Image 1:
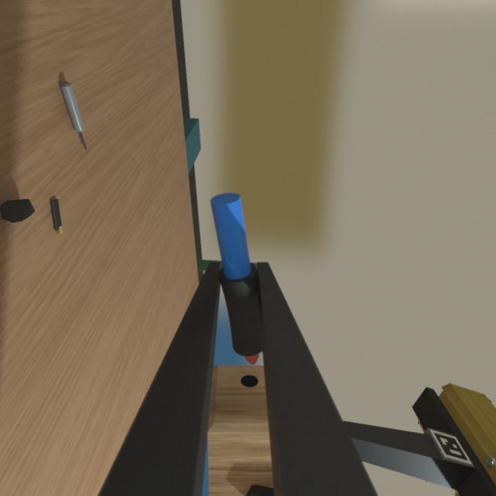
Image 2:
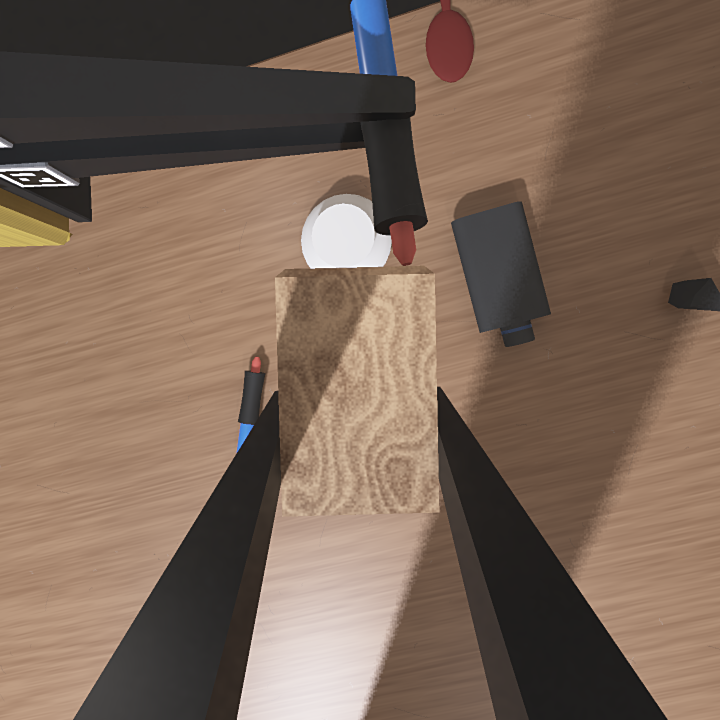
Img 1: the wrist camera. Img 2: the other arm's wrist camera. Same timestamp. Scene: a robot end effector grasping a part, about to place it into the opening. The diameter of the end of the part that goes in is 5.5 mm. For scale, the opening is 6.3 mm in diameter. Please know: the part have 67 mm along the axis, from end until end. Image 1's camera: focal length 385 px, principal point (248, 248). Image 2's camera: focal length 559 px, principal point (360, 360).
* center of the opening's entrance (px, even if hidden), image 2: (377, 277)
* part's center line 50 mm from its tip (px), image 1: (233, 247)
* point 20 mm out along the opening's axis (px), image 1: (251, 335)
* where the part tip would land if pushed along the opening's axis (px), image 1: (252, 368)

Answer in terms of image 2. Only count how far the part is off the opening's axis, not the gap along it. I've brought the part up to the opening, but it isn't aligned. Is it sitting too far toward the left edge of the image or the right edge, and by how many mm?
The right edge, 6.9 mm

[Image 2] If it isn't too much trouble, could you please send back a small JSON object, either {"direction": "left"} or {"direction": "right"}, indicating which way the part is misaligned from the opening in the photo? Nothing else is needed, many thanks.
{"direction": "right"}
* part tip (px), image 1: (252, 362)

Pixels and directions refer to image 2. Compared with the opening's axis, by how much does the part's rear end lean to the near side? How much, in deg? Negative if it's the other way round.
-9

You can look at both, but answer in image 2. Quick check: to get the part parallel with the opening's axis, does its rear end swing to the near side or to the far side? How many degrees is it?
near side, 9°
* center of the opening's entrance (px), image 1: (249, 380)

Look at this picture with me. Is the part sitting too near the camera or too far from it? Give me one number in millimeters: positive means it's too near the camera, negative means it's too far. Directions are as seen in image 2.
+0.9 mm
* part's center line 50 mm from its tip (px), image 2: (377, 67)

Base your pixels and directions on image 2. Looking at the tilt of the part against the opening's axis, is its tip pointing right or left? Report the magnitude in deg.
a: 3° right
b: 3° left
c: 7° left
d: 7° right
d

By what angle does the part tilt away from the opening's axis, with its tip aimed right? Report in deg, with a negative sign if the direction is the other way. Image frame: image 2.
7
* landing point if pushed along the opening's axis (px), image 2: (406, 276)
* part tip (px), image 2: (406, 264)
